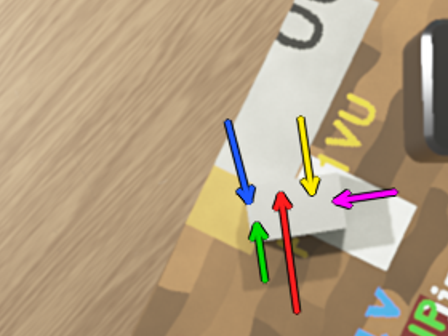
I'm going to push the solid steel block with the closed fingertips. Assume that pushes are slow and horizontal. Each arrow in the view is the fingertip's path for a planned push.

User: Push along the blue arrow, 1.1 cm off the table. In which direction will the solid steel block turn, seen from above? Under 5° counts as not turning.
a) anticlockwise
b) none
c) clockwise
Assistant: a
